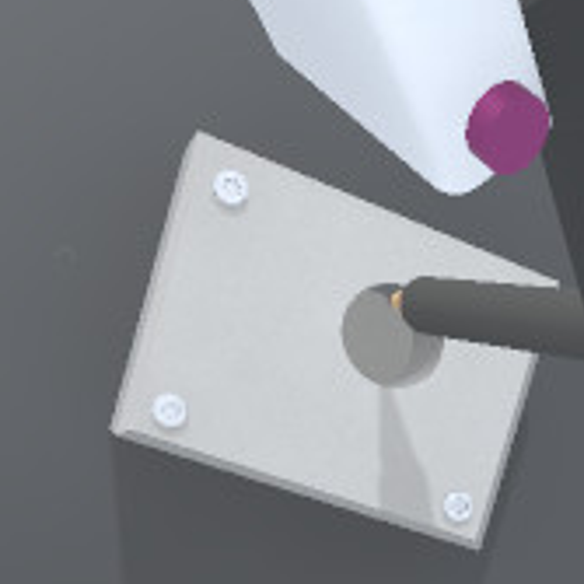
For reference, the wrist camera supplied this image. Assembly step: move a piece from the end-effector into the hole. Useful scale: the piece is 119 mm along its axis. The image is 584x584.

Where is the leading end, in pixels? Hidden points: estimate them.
x=389, y=300
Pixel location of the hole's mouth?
x=393, y=336
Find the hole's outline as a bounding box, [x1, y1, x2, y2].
[341, 283, 443, 388]
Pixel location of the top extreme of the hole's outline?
x=389, y=283
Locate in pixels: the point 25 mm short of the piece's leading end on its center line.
x=458, y=309
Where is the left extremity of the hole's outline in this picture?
x=341, y=335
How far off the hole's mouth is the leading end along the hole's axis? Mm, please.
Hard to tell when looking along the axis: about 0 to 11 mm. A side view would settle it.
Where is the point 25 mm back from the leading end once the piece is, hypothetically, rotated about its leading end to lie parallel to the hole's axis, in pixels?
x=428, y=293
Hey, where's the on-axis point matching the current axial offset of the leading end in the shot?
x=405, y=335
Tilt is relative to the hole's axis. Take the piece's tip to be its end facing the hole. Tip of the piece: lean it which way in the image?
Right
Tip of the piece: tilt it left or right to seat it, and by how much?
Right by 8°
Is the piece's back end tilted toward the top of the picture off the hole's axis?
no
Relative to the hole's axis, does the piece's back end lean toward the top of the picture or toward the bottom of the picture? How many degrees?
down, 4 degrees
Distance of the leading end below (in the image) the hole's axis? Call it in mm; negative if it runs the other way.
-4.5
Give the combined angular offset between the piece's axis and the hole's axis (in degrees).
9 degrees
